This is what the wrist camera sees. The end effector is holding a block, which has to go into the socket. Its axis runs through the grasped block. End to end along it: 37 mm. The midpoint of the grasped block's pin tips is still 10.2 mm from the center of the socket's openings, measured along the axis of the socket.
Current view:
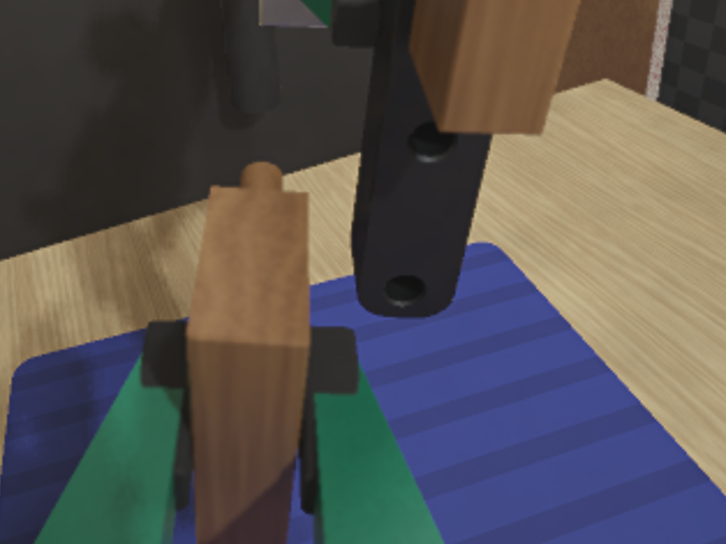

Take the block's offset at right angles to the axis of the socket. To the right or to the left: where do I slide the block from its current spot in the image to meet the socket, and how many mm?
To the right, 30.8 mm
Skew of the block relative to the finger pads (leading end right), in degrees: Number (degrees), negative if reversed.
1.9
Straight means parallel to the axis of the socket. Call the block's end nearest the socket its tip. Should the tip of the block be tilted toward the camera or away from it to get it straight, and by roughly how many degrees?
Away from the camera, 3.6°
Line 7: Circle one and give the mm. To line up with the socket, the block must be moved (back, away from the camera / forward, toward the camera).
Back, away from the camera, 5.7 mm
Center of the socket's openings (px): (417,221)
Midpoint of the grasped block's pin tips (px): (259,253)
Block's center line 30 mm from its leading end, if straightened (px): (254,409)
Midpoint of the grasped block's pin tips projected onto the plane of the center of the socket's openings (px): (260,214)
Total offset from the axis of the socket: 31.3 mm
